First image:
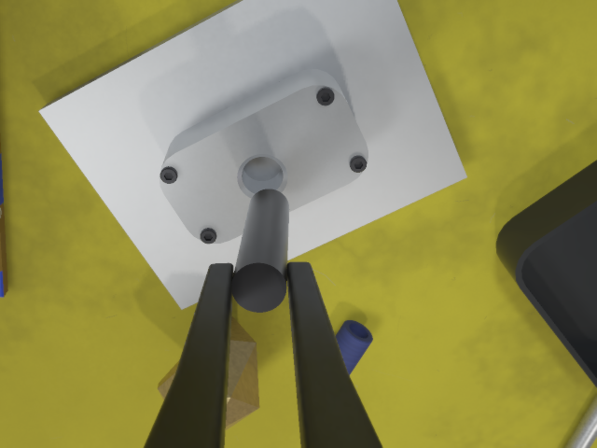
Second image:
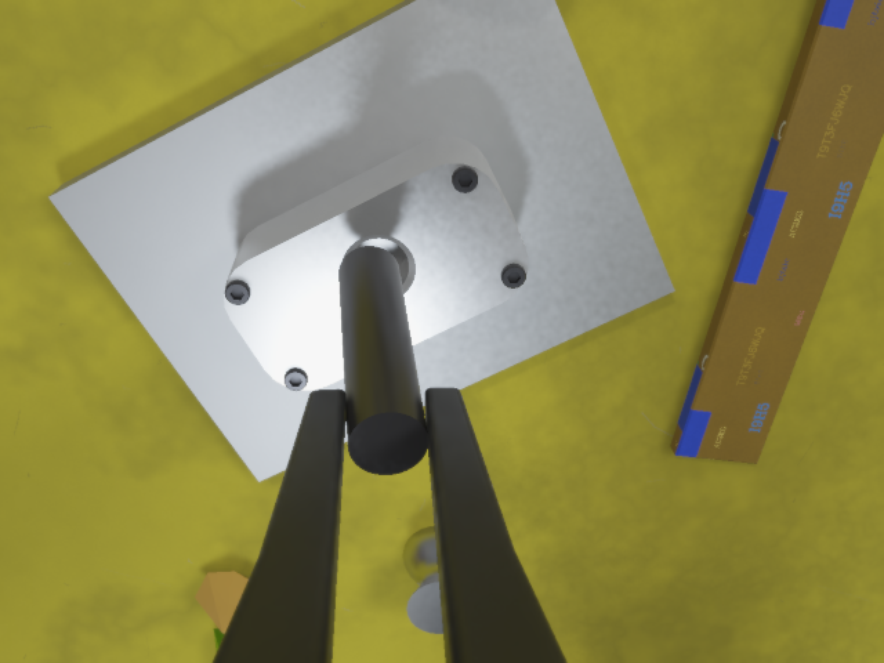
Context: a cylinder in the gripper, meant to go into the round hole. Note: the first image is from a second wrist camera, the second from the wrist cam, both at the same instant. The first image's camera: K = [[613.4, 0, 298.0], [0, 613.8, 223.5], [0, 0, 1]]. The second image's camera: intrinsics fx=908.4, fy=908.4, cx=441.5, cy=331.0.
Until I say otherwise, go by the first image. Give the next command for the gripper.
Tilt the cylinder's back end 3.4° to the right and 6.0° away from the viewer, pivoting on its leading end. Shift the cylinder 2 mm to the left and 5 mm toward the viewer. Then slide it straight in.
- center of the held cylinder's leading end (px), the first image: (269, 208)
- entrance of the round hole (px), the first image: (262, 177)
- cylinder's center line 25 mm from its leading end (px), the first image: (265, 237)
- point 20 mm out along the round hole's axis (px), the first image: (263, 202)
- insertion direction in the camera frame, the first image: [-0.06, -0.45, 0.89]
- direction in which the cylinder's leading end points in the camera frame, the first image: [0.00, -0.35, 0.93]
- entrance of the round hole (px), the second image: (378, 269)
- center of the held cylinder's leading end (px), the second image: (369, 273)
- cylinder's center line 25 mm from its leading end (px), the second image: (376, 336)
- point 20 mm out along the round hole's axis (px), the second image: (378, 306)
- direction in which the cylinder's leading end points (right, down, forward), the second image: [-0.12, -0.54, 0.83]
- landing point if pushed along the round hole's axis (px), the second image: (369, 249)
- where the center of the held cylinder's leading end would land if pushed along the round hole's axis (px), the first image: (268, 191)

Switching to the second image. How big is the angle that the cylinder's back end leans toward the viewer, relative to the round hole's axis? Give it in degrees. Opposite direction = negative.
-5.8

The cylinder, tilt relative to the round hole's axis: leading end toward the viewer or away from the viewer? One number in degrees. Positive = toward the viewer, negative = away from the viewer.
5.8

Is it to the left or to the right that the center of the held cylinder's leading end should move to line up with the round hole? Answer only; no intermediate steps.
right

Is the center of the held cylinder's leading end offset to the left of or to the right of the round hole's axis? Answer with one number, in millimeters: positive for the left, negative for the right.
2
